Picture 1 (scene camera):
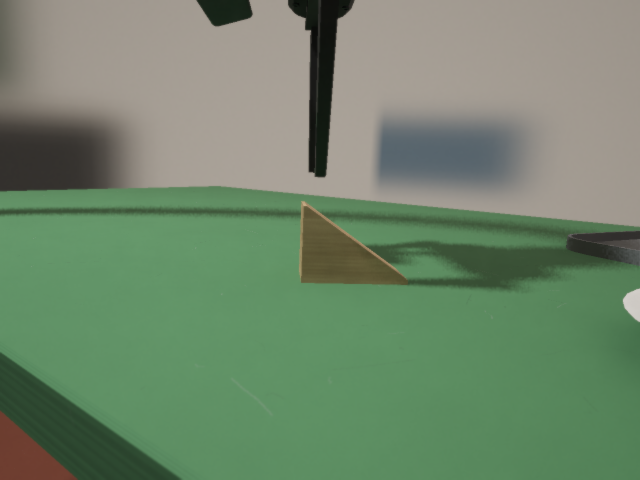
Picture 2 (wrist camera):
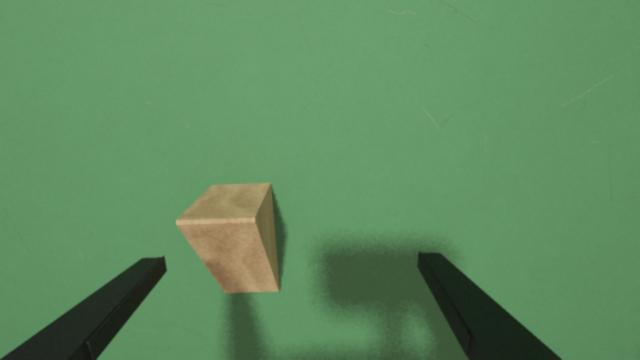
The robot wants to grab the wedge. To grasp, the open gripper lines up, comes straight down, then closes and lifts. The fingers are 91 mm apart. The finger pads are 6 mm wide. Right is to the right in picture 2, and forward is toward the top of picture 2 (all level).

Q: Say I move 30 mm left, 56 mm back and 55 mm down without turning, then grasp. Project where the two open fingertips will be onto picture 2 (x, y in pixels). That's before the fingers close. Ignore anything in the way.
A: (169, 298) and (328, 296)

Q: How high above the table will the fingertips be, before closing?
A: 10 mm

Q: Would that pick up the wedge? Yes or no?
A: No
